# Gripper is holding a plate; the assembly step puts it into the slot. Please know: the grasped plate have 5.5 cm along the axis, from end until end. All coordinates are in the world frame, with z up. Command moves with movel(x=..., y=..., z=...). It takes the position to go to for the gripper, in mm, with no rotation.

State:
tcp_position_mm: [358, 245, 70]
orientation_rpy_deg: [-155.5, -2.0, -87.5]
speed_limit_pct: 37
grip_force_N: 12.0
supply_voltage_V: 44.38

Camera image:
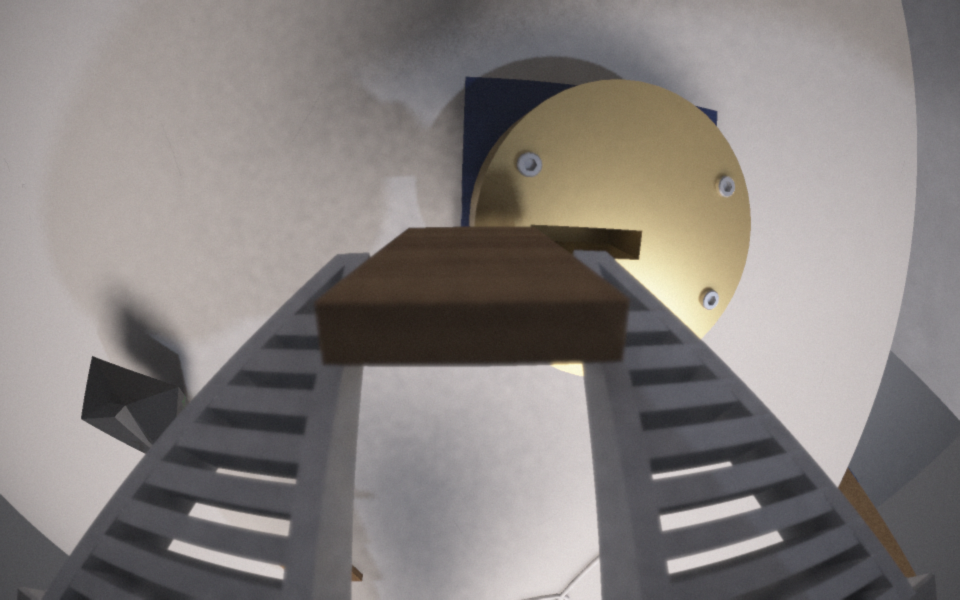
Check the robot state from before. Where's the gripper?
[358, 245, 70]
